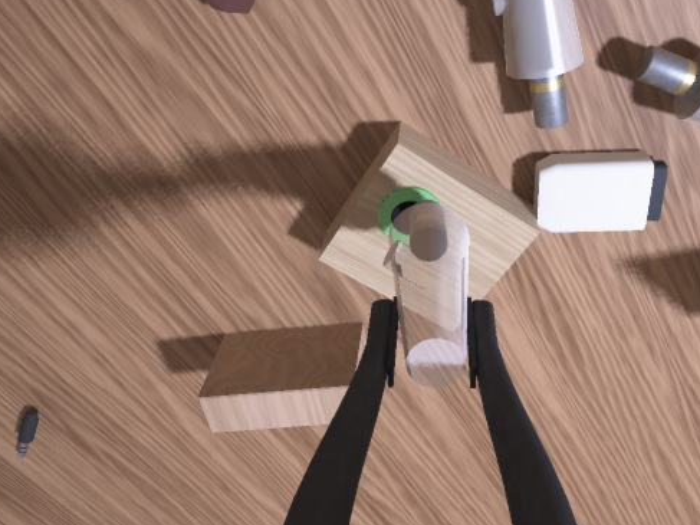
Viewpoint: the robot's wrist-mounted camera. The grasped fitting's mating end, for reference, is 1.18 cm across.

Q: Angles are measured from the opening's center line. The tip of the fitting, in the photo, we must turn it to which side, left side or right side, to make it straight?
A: right

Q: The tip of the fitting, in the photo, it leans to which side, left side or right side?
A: left

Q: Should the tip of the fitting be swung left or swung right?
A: It should be swung right.

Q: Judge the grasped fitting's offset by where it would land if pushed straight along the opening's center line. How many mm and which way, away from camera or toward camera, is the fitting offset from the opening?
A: 6.5 mm toward the camera.

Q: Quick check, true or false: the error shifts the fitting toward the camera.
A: True

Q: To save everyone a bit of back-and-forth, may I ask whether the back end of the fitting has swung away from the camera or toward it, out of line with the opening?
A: Toward

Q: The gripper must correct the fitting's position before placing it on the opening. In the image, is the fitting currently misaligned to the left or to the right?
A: To the right
